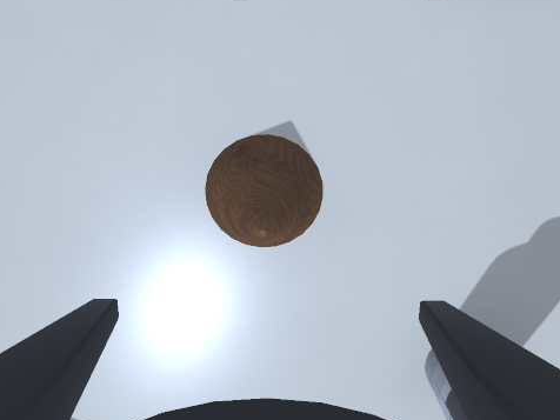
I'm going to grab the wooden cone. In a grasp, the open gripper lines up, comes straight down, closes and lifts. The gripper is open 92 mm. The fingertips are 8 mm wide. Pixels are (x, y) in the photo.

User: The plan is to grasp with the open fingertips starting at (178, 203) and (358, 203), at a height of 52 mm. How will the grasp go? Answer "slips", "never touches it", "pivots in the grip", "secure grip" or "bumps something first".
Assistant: slips
